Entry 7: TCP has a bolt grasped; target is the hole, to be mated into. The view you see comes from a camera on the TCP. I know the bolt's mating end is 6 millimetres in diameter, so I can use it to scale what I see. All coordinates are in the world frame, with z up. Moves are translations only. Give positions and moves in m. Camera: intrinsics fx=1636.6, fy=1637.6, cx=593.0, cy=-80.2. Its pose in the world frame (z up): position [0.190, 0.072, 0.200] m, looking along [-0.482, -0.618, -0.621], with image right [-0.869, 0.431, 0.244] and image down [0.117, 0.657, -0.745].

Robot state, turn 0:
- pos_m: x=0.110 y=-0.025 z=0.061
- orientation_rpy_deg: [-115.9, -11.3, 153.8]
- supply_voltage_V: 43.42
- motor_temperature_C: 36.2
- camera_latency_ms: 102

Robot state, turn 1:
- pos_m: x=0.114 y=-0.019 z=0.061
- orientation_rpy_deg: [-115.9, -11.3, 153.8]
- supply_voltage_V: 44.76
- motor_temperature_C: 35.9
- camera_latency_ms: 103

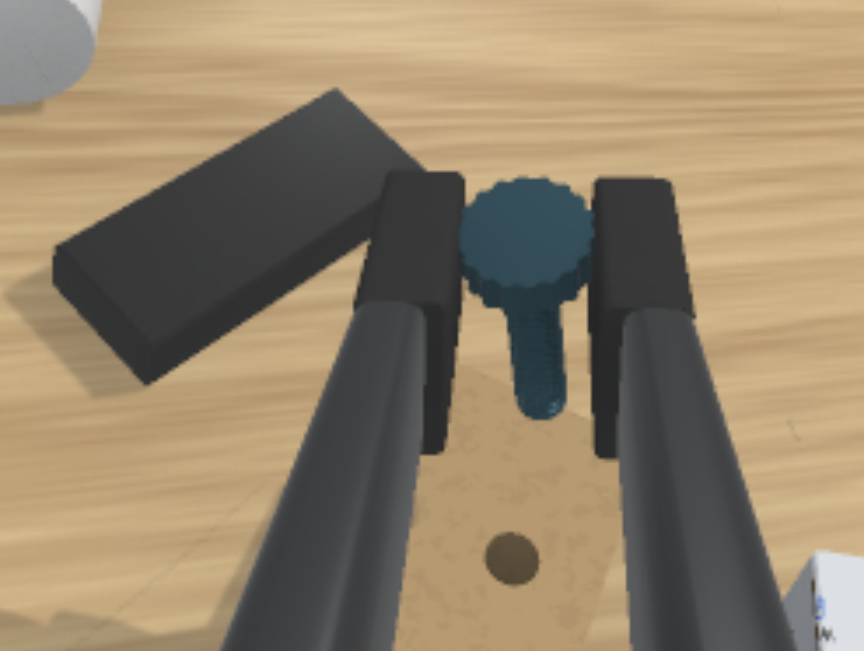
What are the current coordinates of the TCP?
x=0.114 y=-0.019 z=0.061

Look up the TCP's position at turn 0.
x=0.110 y=-0.025 z=0.061

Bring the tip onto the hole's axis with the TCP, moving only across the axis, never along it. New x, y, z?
x=0.117 y=-0.010 z=0.061

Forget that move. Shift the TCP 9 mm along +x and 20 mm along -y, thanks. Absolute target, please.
x=0.123 y=-0.039 z=0.061
